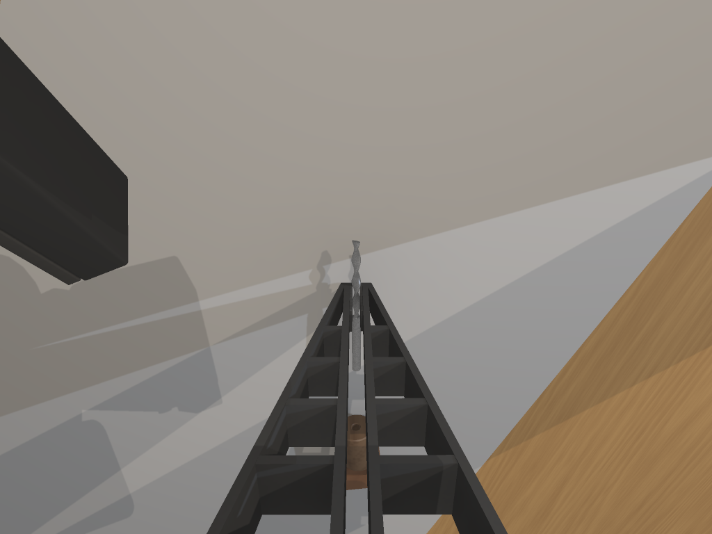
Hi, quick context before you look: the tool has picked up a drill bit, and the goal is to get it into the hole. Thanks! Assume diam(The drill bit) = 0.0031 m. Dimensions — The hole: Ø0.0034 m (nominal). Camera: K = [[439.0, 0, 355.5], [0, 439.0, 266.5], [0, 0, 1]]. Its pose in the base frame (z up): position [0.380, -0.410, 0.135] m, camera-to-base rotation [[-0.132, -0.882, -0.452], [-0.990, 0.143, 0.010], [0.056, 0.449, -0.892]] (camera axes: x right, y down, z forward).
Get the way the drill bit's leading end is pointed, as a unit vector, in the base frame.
[-0.99, 0.13, 0.05]
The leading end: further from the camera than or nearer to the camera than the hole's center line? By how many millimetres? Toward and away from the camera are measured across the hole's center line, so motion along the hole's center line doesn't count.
Nearer, 1.6 mm
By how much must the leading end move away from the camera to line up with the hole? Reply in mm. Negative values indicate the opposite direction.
+1.6
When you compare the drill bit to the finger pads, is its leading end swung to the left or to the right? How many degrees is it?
0°
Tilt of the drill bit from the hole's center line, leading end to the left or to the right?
Left
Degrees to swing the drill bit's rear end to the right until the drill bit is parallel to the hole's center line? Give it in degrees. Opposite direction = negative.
-4
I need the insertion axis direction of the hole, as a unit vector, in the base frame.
[-1.00, 0.06, 0.00]
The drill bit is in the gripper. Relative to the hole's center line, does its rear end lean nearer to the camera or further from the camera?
Further
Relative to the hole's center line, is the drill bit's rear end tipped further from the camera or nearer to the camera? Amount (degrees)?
Further, 3°
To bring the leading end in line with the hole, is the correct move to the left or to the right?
Left
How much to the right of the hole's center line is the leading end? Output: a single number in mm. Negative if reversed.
+2.3
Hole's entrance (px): [355, 426]
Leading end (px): [356, 369]
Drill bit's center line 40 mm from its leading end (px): [356, 268]
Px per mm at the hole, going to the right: 2.5
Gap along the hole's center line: 30.1 mm
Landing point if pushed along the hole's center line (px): [361, 429]
